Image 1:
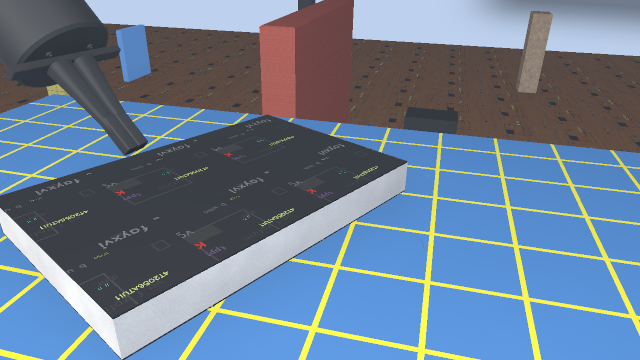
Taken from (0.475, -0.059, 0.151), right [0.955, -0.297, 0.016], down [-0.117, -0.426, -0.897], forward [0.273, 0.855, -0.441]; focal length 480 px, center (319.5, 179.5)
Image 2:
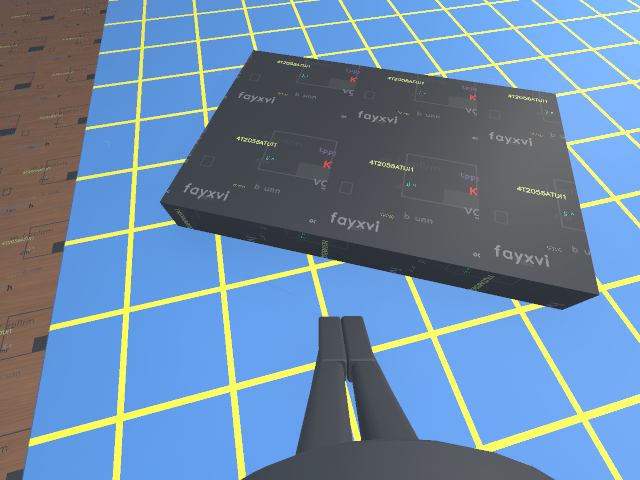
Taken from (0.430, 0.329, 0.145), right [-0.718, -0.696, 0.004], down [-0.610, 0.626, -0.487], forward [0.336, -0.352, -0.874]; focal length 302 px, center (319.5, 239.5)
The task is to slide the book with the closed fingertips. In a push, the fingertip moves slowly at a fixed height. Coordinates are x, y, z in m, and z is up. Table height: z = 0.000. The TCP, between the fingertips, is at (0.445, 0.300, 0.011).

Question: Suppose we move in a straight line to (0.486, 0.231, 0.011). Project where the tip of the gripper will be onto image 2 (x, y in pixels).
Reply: (368, 186)

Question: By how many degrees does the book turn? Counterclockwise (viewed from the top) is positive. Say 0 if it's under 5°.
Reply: 0
